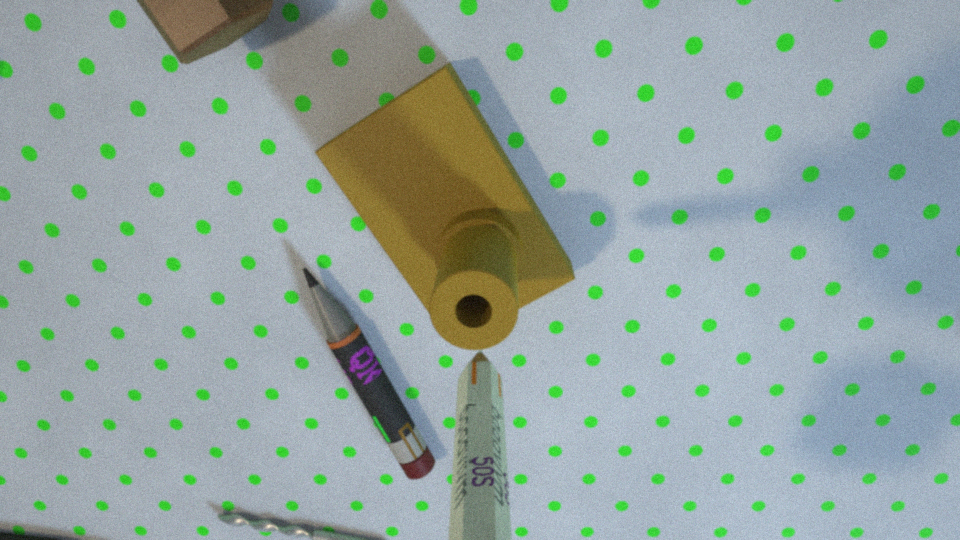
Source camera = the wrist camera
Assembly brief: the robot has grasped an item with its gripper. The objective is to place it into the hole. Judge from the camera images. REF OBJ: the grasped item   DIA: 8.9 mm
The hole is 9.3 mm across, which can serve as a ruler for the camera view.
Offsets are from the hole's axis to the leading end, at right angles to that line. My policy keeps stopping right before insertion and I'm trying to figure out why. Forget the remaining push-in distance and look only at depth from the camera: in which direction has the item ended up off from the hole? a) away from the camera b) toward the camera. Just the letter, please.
b
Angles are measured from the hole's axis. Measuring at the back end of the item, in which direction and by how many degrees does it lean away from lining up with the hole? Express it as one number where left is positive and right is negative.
-2°
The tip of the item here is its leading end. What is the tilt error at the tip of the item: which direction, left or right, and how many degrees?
Left, 2°
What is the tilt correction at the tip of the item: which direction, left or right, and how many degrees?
Right, 2°
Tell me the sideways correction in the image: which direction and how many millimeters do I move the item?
Left, 2.4 mm
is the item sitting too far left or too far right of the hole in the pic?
too far right
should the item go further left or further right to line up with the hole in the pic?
further left
